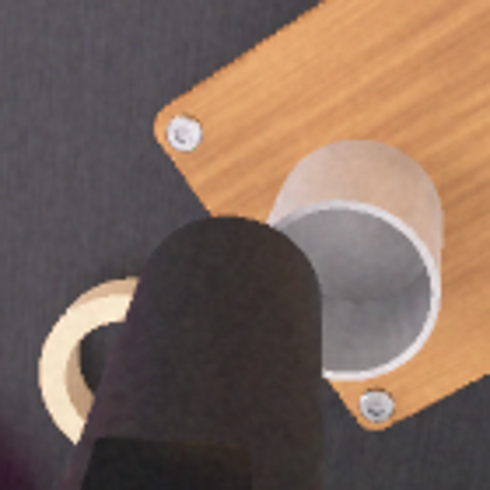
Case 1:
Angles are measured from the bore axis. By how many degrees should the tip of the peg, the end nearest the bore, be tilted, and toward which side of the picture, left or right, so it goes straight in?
6.0° to the right
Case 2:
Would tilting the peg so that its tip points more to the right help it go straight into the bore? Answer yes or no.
yes
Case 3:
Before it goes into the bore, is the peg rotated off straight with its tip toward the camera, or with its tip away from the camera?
It's rotated with its tip away from the camera.
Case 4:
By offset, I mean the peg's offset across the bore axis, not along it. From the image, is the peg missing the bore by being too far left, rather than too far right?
Yes
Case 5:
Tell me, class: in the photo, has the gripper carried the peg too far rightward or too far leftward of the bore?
It has carried it too far leftward.
